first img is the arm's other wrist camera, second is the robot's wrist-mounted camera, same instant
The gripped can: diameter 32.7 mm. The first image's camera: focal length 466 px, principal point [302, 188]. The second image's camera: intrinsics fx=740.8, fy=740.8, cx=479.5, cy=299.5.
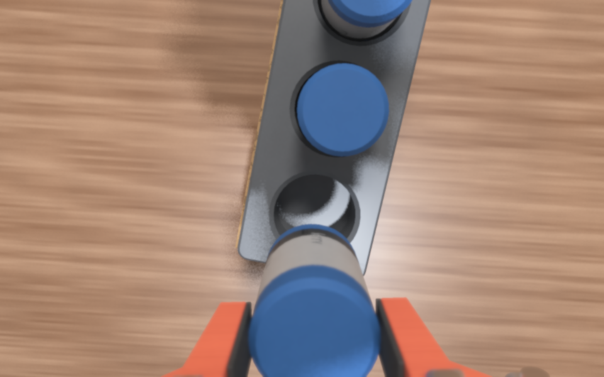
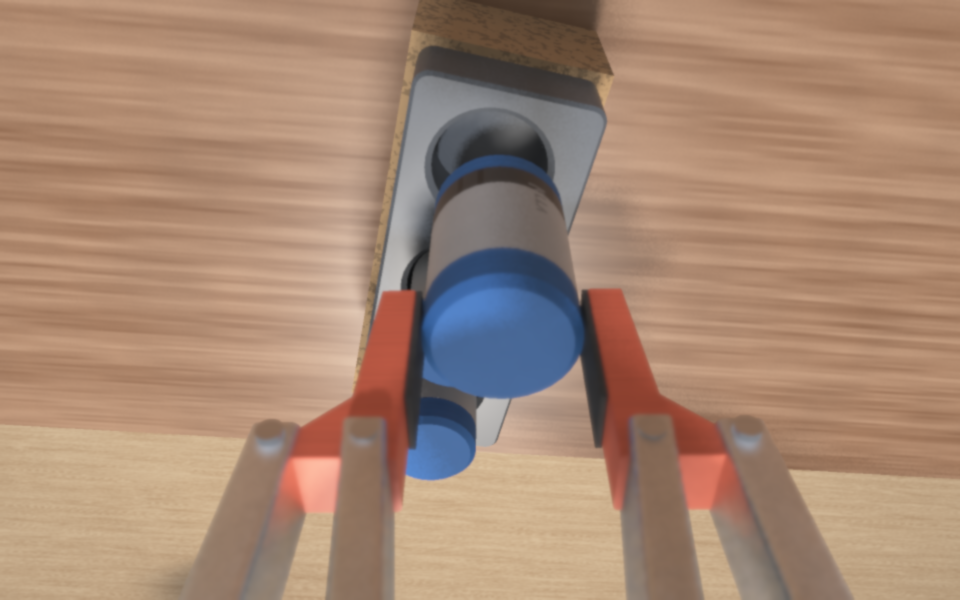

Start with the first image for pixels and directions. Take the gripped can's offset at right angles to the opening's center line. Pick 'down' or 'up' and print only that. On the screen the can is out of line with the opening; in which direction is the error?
down

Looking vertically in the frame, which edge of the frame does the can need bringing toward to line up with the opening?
The top edge

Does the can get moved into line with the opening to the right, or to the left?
right

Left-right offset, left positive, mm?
1.6 mm
